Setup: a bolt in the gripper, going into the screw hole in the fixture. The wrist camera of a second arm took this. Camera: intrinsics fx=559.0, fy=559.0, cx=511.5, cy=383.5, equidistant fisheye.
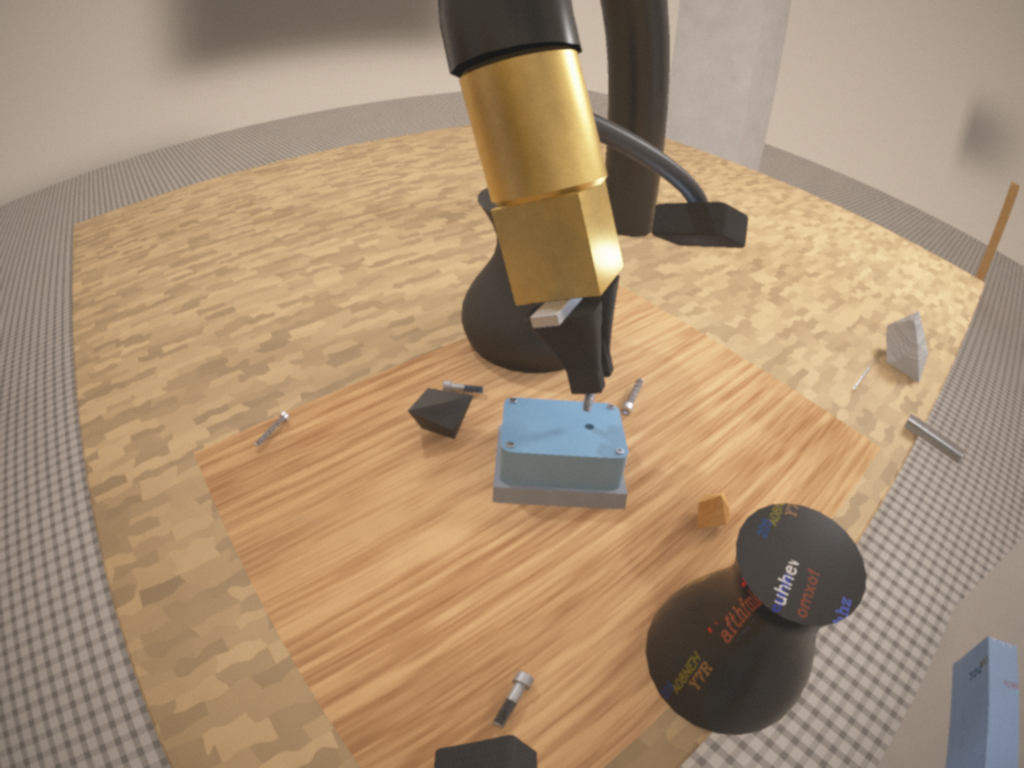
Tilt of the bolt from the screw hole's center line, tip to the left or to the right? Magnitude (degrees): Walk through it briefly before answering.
Tip at (587, 409)
10 mm back along its center line: (589, 395)
If it were straight, that would be at (589, 395)
The difference has a component of 0.3 px to the right
At about 1.69 px/mm, that's 0.3 / 1.69 = 0.2 mm
Its back end leans asin(0.2 / 10) = 1° that way, so its tip points to the left
Answer: 1° left
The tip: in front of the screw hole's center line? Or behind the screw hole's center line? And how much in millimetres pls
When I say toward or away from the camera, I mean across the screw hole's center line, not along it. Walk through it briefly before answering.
Tip at (587, 409), screw hole at (589, 426)
Gap along the axis ≈ 11.8 mm
Pushed straight in, it lands at (584, 425)
Its miss has a component of 0.8 px away from the viewer
Scale that way ≈ 0.93 px/mm
Offset = 0.8 / 0.93 = 0.9 mm
Answer: 0.9 mm behind
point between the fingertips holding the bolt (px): (593, 381)
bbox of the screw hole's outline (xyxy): [584, 423, 594, 429]
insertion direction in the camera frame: [-0.06, 0.86, 0.51]
